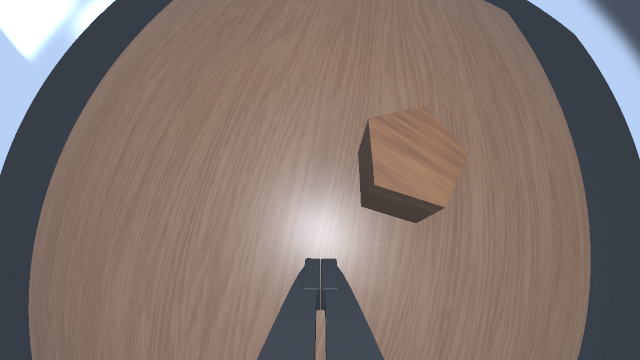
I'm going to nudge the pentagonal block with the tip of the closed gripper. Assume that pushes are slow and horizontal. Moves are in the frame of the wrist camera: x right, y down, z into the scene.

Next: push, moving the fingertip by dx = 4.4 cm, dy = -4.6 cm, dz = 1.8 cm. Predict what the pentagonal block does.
It slides along with almost no turn.

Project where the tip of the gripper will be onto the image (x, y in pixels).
(389, 187)

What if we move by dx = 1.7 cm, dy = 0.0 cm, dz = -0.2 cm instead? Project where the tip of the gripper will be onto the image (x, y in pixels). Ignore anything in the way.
(351, 270)

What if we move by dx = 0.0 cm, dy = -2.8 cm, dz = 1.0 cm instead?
(320, 218)

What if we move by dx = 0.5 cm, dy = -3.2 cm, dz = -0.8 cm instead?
(330, 217)
